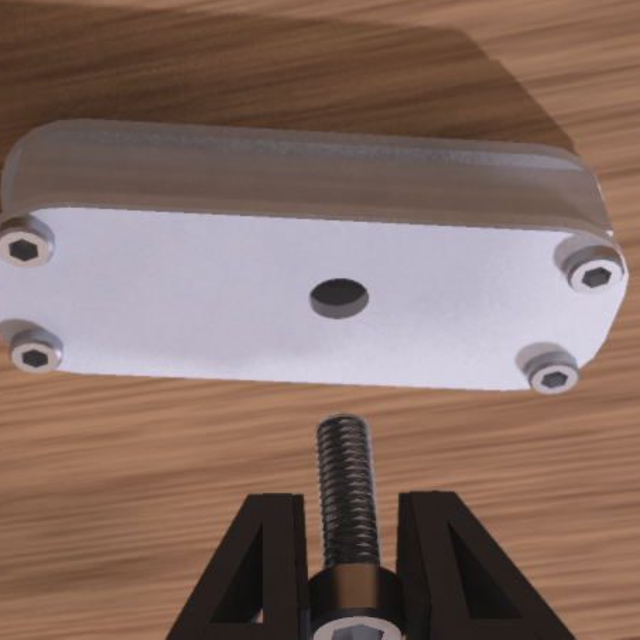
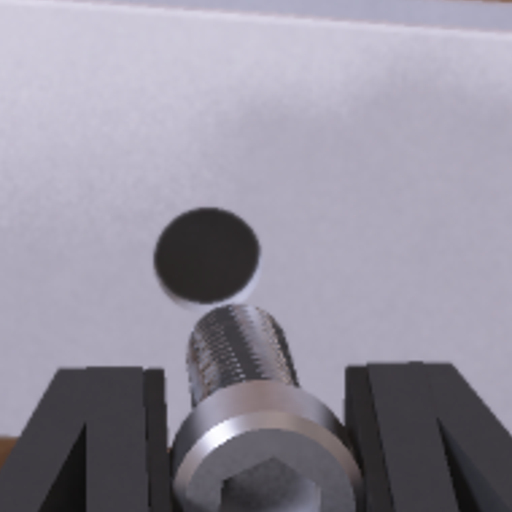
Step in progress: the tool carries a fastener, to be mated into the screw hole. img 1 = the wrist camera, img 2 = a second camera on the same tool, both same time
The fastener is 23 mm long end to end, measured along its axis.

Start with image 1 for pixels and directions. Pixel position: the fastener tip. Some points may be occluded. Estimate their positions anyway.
(342, 428)
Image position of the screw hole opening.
(338, 299)
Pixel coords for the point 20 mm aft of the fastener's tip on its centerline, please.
(354, 602)
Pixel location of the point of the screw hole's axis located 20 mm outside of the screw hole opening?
(349, 437)
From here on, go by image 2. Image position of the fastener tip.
(236, 350)
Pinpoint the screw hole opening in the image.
(207, 260)
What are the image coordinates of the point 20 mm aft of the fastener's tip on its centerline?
(263, 483)
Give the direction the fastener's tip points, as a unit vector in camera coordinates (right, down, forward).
[-0.01, -0.08, 1.00]
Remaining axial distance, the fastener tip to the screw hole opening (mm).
19 mm
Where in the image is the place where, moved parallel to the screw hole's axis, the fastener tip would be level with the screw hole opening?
(217, 260)
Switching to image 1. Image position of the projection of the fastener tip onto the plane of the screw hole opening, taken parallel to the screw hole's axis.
(333, 298)
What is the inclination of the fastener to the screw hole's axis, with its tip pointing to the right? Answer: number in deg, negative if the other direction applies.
0
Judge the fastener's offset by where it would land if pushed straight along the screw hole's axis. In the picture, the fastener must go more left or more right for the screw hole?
More right
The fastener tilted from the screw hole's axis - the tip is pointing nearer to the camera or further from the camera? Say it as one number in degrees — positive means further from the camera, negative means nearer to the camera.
0
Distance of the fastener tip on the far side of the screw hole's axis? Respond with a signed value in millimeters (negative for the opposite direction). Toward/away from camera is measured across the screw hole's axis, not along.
0
